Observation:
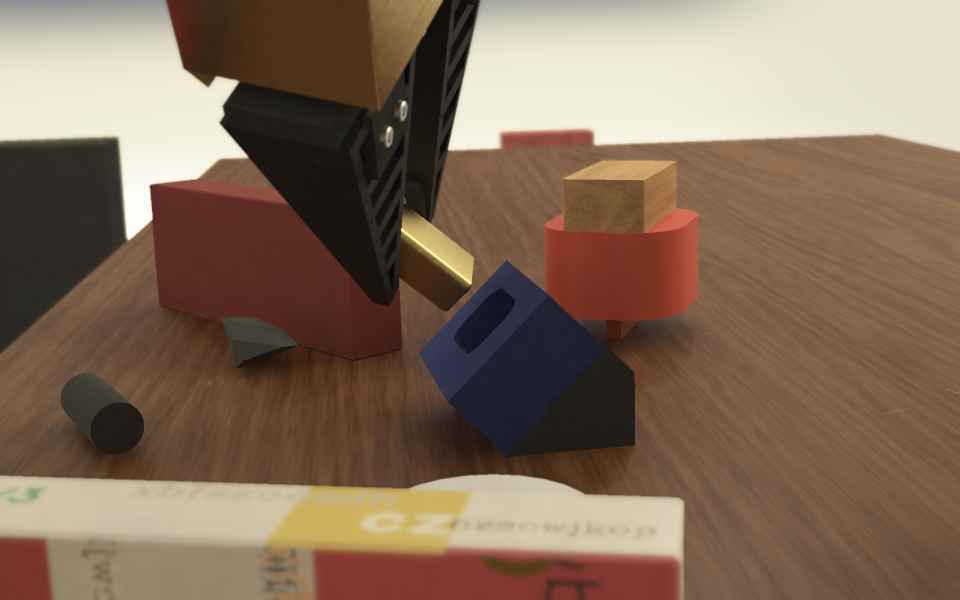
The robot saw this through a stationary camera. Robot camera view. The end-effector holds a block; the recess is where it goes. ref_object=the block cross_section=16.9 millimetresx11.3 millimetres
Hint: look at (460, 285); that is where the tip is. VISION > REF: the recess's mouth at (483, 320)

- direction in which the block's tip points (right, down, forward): [0.75, 0.58, 0.31]
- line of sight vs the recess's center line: 73°
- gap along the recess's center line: 8.3 mm
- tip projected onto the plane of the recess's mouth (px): (482, 305)
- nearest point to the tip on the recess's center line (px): (460, 299)

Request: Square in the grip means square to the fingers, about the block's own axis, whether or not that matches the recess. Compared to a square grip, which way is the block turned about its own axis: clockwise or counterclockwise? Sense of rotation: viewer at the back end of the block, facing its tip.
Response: counterclockwise

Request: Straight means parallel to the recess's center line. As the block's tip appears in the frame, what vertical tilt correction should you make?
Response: Tip tilted down

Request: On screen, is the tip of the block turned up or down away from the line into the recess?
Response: up

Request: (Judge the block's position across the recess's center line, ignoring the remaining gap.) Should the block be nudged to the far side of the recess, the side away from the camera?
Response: No

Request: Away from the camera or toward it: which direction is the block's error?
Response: Away from the camera.

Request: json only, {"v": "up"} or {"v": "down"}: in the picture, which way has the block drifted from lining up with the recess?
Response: {"v": "up"}

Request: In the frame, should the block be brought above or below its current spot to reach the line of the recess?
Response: Below

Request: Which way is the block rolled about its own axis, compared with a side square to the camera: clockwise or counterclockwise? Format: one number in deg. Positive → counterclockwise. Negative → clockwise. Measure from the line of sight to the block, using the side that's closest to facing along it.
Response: -25

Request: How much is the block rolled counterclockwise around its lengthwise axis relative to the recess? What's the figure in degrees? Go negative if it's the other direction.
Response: -22

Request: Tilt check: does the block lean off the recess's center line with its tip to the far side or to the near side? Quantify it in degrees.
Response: 2° to the far side

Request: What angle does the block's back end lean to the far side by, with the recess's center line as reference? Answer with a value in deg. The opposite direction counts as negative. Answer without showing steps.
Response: -2
